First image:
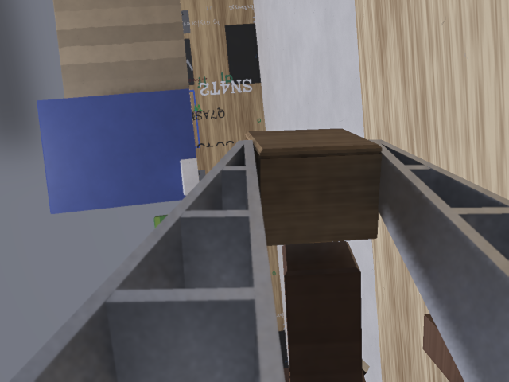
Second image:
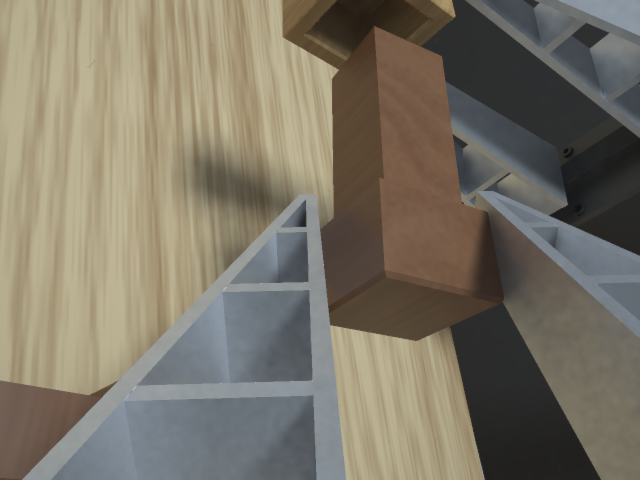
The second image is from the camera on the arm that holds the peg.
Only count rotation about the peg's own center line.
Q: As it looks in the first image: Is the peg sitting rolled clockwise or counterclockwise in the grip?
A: Counterclockwise
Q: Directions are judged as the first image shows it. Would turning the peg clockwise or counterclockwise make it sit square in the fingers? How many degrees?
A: 28 degrees clockwise
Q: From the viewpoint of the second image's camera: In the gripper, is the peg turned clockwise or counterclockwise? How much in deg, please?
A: 28 degrees clockwise
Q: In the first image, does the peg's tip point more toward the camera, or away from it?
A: Toward
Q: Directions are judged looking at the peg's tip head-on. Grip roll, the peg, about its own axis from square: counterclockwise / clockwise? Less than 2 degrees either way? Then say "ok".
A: Counterclockwise
